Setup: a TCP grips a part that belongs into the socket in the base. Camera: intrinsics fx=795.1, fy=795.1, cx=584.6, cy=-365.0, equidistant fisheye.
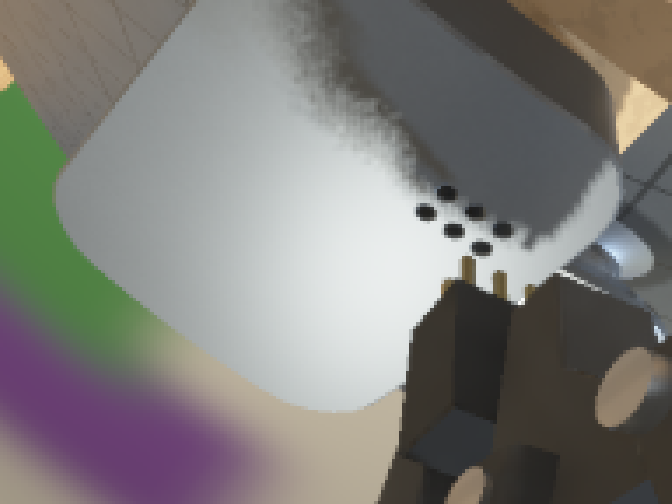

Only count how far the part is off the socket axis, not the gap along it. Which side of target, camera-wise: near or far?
Far.

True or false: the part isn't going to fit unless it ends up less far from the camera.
True

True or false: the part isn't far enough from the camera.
False

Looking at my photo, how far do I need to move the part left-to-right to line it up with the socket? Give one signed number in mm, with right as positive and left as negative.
-3.4 mm

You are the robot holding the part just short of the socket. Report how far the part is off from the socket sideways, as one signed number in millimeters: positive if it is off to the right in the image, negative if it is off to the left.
+3.4 mm

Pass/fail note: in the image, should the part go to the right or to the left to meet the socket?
To the left

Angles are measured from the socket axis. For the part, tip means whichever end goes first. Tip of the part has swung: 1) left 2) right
1

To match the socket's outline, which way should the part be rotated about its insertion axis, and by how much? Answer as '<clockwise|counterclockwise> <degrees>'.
clockwise 7

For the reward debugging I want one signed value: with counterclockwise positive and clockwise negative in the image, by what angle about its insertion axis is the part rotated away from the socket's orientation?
7°

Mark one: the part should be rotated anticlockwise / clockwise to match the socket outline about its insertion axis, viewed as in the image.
clockwise

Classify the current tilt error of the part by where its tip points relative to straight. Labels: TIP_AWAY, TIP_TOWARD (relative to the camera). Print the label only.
TIP_AWAY
